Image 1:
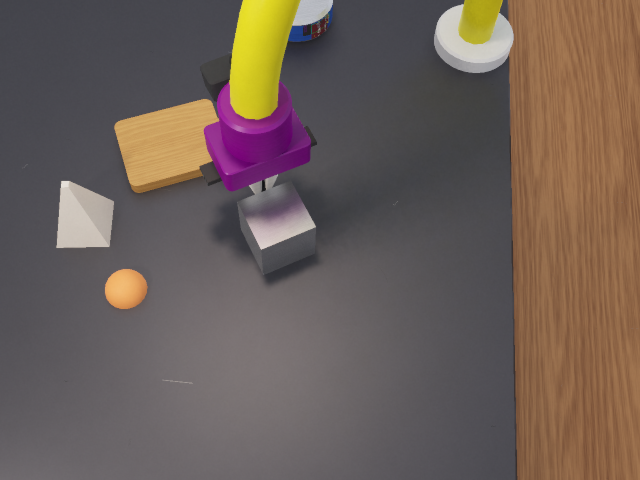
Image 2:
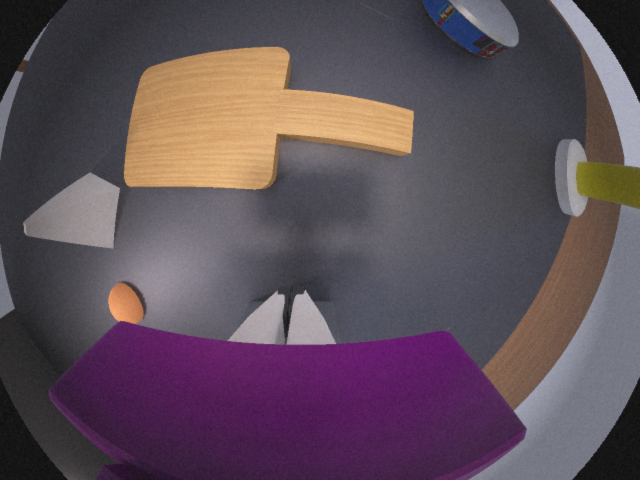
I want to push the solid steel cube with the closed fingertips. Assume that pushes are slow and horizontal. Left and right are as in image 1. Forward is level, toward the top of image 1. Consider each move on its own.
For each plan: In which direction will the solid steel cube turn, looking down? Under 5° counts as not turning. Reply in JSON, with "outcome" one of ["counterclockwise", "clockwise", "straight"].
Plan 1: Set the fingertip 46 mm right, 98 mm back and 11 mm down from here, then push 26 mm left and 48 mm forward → {"outcome": "straight"}
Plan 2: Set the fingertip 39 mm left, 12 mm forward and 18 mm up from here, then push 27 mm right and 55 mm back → {"outcome": "counterclockwise"}
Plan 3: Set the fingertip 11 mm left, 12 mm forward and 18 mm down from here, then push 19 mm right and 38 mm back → {"outcome": "straight"}
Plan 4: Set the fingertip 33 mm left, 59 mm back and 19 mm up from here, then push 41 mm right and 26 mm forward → {"outcome": "clockwise"}
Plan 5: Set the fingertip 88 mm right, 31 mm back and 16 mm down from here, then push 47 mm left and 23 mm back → {"outcome": "clockwise"}
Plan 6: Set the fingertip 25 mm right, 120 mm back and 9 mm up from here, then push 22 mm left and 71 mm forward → {"outcome": "clockwise"}
